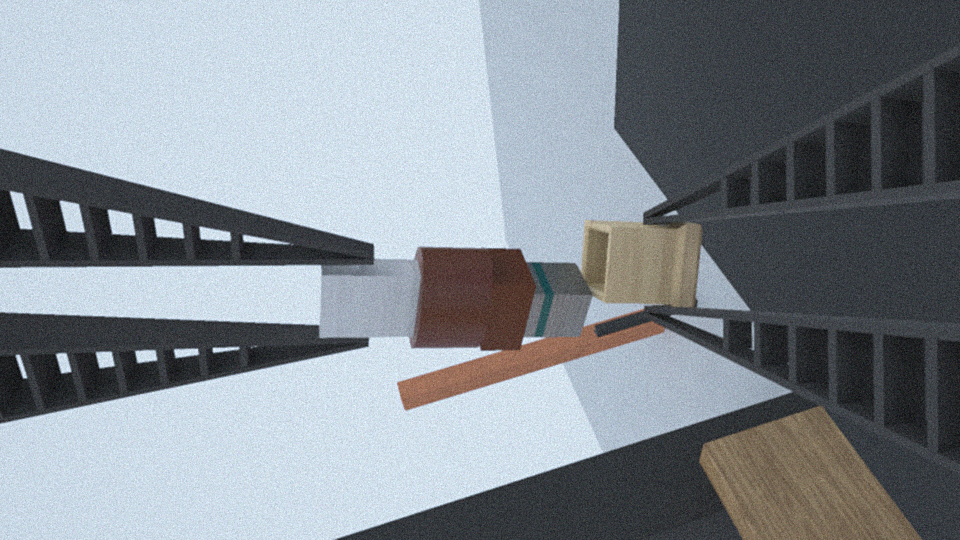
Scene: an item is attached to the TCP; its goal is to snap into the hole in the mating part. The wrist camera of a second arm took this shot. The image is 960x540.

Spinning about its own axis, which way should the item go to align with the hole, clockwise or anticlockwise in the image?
It should go anticlockwise.
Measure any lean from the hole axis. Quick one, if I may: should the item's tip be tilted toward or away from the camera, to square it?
Toward
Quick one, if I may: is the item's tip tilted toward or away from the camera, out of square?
Away
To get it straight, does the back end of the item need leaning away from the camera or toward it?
Away from the camera
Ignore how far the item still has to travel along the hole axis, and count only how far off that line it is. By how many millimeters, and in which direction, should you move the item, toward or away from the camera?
5 mm toward the camera
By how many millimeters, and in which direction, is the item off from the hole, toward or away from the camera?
5 mm away from the camera
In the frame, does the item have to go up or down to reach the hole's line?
It has to go up in the frame.
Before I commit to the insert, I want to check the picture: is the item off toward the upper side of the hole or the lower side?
It's off toward the lower side in the picture.
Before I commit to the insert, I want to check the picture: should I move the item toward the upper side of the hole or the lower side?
Move it toward the upper side in the picture.
